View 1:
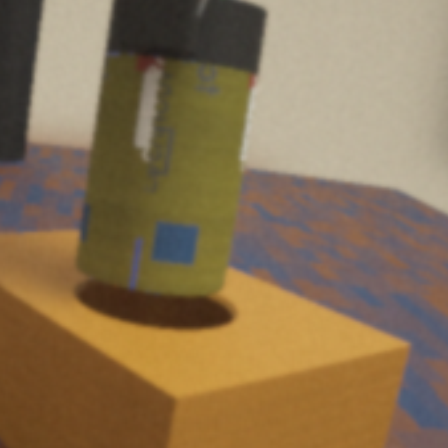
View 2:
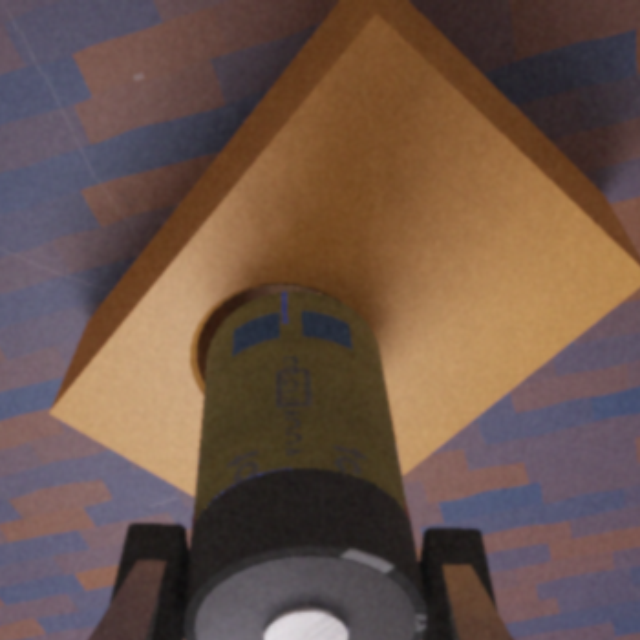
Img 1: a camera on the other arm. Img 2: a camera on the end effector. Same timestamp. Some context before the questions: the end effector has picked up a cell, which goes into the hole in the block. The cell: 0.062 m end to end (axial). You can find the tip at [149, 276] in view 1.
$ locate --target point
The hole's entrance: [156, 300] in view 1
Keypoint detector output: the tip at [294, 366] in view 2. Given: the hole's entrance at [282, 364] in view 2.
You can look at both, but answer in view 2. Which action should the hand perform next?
Tilt the cell's rear end 4° to the left, pivoting on its tip. Shift the cell 2.3 mm to the left and 2.9 mm away from the viewer. Then push it straight in.
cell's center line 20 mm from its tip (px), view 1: [163, 186]
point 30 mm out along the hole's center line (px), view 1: [175, 165]
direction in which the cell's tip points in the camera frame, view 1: [-0.14, 0.97, 0.21]
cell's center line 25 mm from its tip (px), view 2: [298, 453]
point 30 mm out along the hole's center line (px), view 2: [273, 467]
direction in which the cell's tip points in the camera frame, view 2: [-0.05, -0.65, 0.76]
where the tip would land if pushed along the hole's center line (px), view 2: [295, 353]
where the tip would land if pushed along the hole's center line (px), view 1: [146, 295]
